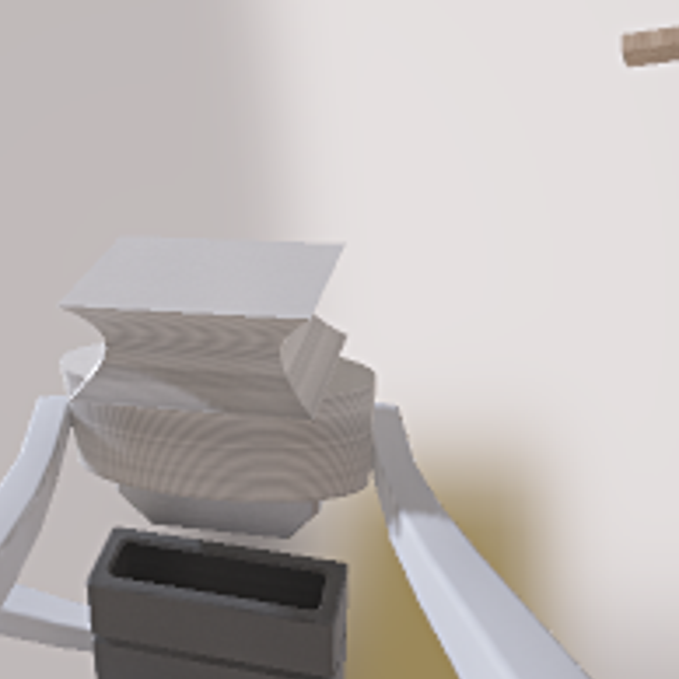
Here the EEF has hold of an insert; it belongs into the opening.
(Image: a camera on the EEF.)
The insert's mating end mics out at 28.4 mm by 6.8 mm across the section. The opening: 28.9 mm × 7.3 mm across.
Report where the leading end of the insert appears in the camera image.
(223, 522)
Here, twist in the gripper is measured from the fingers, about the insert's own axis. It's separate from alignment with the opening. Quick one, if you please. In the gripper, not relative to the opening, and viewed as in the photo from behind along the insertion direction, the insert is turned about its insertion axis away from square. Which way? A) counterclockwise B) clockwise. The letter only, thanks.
B
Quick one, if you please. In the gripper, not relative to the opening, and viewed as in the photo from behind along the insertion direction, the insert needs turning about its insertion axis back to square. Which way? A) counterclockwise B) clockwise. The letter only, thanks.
A
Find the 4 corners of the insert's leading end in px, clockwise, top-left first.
(159, 505), (297, 520), (290, 539), (149, 524)
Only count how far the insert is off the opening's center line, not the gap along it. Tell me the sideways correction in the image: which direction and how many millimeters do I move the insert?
Left, 1.1 mm
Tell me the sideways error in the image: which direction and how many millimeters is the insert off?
Right, 1.1 mm
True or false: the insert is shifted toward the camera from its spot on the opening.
False
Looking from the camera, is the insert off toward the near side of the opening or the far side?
Far side
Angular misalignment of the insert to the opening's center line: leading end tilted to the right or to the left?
Right
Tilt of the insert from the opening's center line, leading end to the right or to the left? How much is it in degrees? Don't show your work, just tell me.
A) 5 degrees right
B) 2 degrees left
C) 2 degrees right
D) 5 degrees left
C
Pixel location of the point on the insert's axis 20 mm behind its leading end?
(214, 393)
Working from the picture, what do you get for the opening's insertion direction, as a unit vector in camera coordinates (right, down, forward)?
[0.05, 0.87, 0.49]
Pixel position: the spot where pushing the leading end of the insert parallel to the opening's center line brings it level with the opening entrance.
(224, 543)
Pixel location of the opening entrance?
(217, 571)
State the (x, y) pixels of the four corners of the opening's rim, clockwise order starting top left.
(124, 538), (327, 570), (318, 608), (108, 573)
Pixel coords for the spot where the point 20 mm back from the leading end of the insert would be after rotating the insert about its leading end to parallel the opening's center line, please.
(219, 403)
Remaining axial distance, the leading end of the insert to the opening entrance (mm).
3.8 mm
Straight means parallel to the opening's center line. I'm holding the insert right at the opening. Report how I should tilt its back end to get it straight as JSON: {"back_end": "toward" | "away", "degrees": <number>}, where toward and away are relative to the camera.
{"back_end": "toward", "degrees": 7}
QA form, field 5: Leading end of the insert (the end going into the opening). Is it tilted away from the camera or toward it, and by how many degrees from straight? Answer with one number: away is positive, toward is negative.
-7°
